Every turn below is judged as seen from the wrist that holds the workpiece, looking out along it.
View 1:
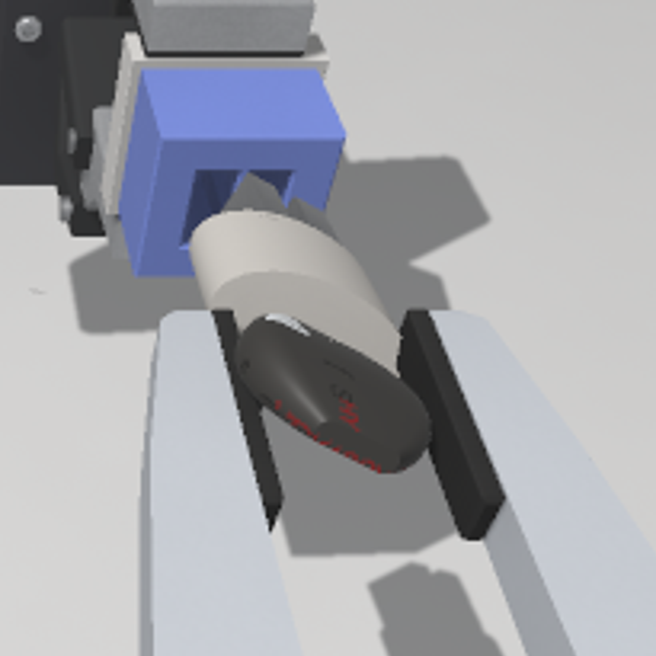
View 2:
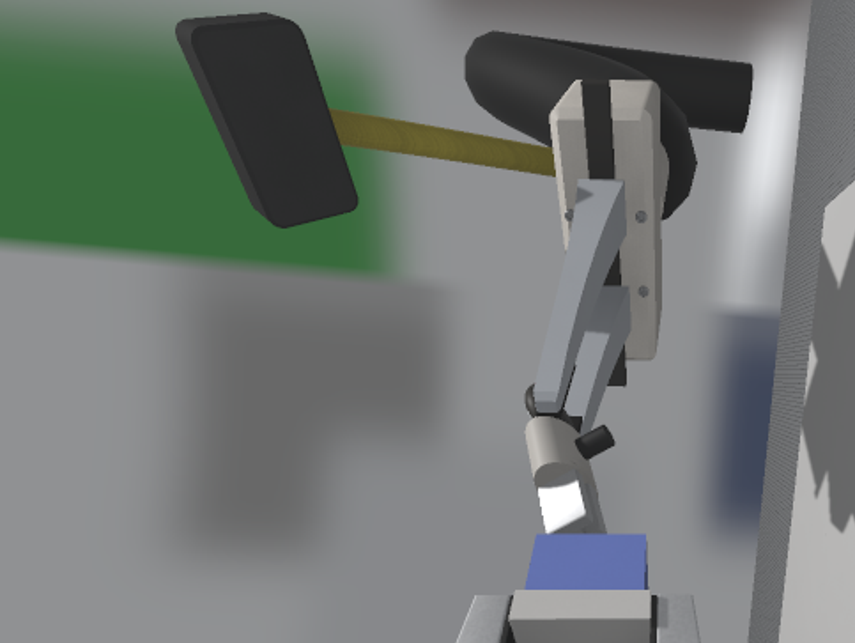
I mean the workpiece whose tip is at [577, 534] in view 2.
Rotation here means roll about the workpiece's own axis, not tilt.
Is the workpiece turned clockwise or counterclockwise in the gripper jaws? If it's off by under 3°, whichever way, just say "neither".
clockwise
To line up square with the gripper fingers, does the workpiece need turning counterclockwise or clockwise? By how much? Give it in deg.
counterclockwise, 25.9°
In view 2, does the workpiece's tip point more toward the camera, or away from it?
toward
